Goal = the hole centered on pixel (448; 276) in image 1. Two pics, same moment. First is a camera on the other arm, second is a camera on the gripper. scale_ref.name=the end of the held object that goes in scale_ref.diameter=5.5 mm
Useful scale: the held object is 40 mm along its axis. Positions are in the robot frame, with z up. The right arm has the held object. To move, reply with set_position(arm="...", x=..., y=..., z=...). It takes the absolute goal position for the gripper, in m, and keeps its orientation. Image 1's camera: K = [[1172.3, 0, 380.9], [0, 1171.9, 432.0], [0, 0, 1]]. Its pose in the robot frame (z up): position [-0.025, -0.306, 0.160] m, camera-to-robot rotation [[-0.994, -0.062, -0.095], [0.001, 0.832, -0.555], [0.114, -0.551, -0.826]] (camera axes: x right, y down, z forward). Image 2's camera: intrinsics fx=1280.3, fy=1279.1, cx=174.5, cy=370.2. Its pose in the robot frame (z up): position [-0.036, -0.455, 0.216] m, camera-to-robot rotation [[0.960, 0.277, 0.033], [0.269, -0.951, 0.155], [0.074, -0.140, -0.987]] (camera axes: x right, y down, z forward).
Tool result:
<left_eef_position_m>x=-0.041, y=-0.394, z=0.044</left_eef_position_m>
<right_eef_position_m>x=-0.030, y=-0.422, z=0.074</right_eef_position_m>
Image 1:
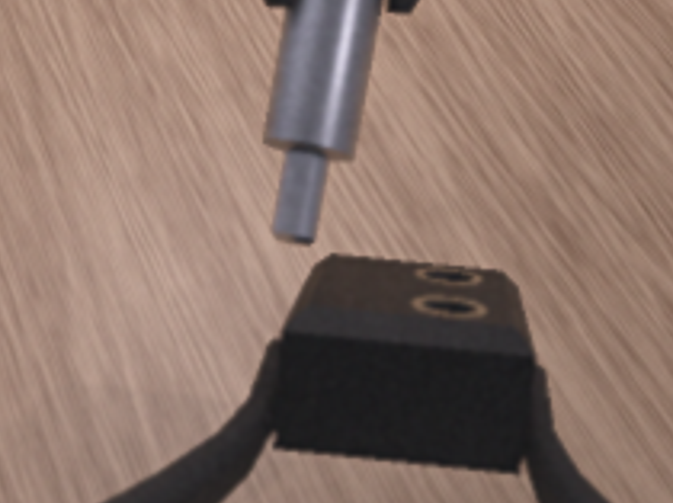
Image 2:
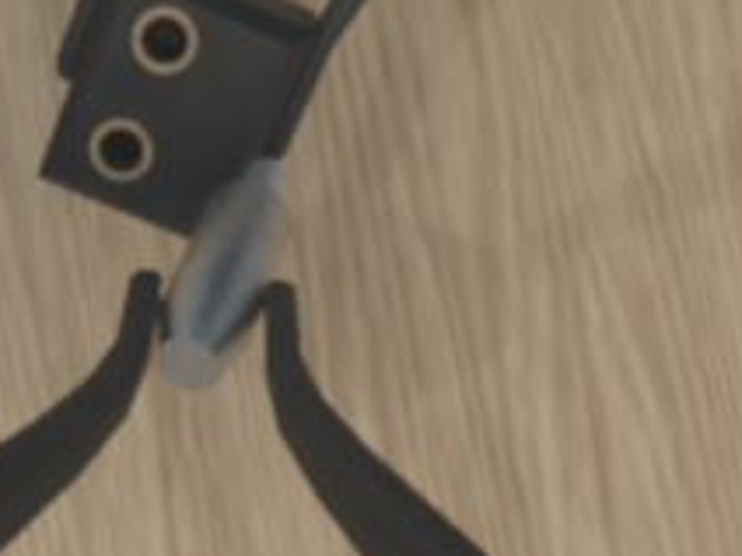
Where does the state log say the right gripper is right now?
x=-0.030, y=-0.422, z=0.074
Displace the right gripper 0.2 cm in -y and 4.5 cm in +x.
set_position(arm="right", x=0.015, y=-0.424, z=0.074)
